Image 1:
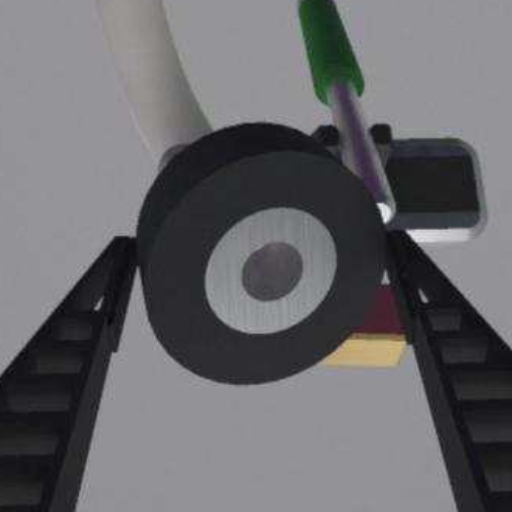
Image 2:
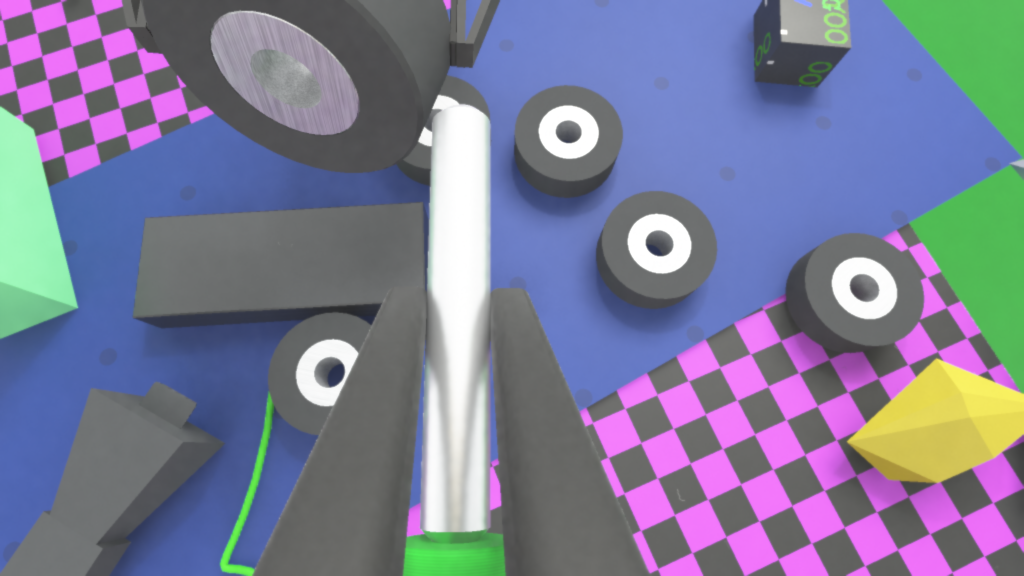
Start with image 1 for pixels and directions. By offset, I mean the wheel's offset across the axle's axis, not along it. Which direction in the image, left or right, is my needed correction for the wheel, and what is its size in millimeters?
Right, 28.5 mm
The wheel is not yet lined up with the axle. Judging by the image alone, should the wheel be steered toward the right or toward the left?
Toward the right
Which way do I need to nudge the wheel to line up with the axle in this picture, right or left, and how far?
Right, 28.5 mm
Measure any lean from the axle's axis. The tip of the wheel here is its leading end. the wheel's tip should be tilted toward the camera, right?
yes
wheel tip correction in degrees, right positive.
17
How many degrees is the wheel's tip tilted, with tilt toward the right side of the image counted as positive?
-17°
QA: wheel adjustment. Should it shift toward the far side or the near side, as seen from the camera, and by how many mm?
Far side, 7.6 mm
